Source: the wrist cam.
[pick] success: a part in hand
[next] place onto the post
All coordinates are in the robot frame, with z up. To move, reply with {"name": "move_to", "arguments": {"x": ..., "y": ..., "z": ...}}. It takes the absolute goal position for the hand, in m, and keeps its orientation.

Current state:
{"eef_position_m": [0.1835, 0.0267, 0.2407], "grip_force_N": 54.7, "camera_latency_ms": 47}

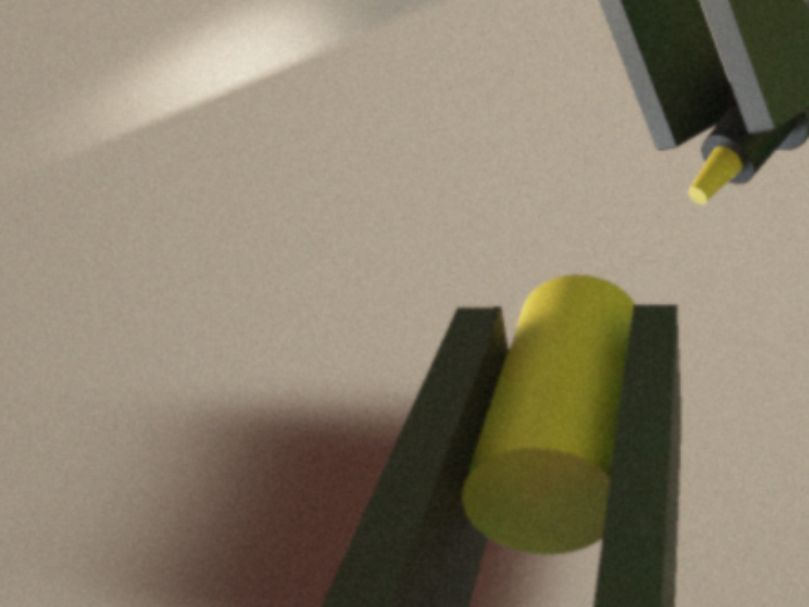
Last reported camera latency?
47 ms
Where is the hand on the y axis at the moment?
0.0267
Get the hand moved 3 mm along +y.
{"name": "move_to", "arguments": {"x": 0.1835, "y": 0.0297, "z": 0.2407}}
